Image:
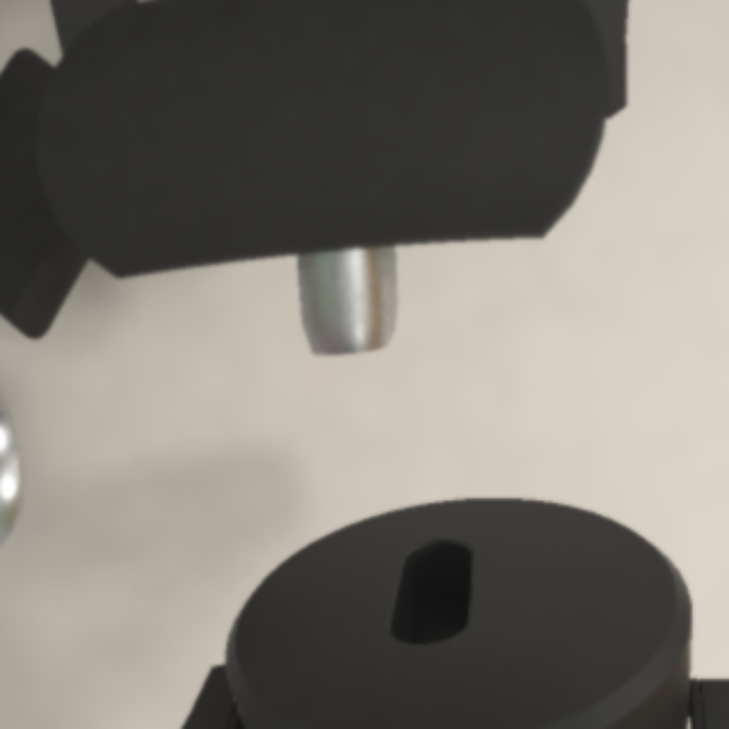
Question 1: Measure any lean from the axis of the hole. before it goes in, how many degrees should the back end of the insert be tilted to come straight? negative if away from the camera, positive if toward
+5.1°
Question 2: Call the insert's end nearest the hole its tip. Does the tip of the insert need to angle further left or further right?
Further right
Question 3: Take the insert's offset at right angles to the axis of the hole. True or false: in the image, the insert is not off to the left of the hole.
False
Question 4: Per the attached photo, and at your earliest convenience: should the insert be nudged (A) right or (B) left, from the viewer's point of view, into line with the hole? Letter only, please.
A
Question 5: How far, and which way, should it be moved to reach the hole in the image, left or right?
4.6 mm right
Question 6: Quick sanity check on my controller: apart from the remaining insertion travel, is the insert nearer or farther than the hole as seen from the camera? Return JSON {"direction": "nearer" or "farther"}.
{"direction": "nearer"}
